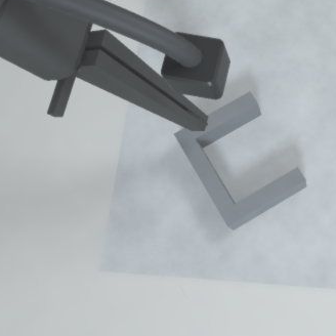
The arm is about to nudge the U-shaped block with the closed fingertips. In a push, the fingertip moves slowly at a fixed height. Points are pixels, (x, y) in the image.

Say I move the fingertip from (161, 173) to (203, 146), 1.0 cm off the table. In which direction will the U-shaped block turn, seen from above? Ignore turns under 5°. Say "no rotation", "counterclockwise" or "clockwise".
clockwise
